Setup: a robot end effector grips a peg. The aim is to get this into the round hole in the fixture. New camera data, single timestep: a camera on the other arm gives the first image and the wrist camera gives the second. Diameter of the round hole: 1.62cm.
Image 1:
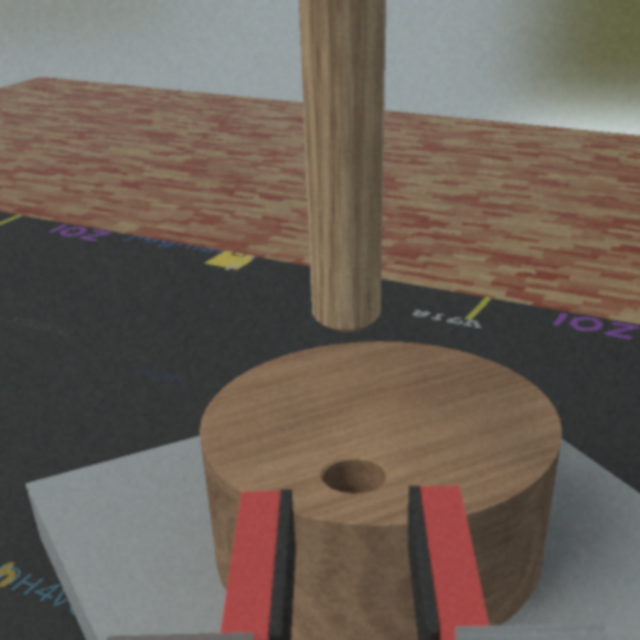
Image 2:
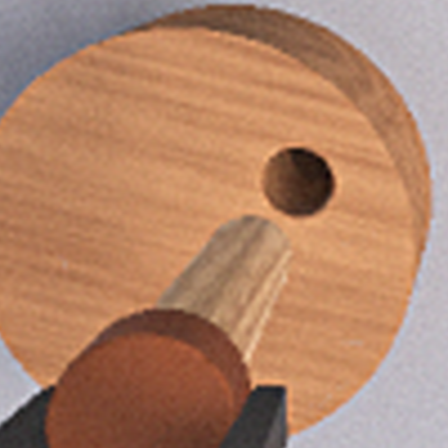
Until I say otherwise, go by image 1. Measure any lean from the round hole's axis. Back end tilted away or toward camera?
toward
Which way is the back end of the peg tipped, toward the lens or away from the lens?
Toward the lens
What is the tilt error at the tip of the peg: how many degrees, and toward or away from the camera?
9° away from the camera
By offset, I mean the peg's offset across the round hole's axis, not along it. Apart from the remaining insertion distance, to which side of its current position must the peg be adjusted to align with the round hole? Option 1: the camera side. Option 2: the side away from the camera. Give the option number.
1
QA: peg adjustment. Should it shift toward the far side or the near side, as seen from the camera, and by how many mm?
Near side, 1.5 mm
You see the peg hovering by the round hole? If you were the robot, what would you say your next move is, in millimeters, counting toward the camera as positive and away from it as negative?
+1.5 mm
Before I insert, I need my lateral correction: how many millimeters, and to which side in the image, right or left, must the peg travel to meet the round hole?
1.4 mm, right
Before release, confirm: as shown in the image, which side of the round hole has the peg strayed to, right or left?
Left
